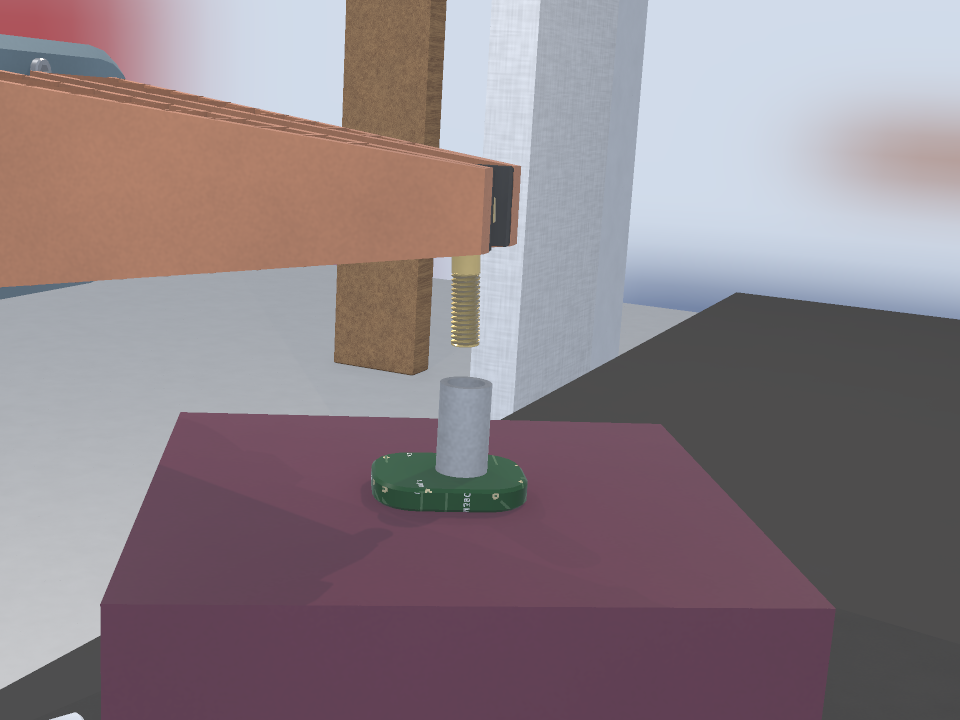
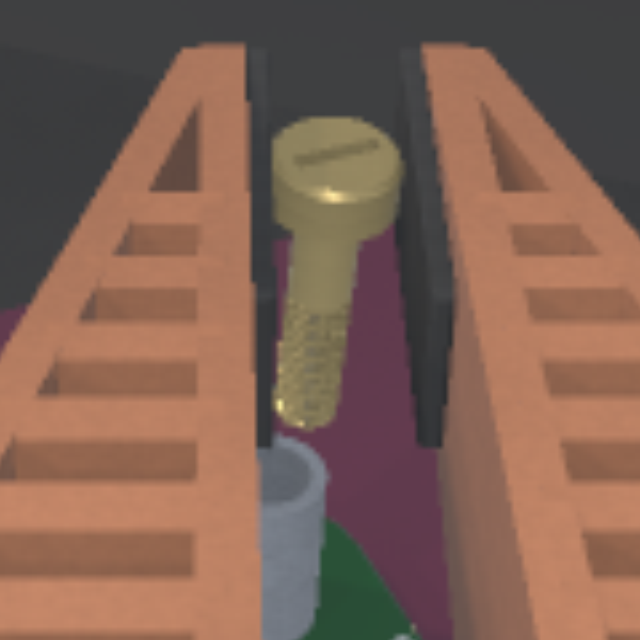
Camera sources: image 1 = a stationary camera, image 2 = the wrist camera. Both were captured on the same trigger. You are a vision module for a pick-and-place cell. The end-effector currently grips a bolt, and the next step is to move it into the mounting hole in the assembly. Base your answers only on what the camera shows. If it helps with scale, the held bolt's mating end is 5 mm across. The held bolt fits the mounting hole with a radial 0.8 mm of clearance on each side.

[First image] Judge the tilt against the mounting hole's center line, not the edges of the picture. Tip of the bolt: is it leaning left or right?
Right.

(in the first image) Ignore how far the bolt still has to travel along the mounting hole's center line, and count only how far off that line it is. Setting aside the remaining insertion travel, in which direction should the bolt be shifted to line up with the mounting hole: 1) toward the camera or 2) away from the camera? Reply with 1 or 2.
2

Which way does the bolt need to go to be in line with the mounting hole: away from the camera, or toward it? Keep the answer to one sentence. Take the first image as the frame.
It needs to go away from the camera.

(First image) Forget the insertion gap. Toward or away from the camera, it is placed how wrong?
Too much toward the camera
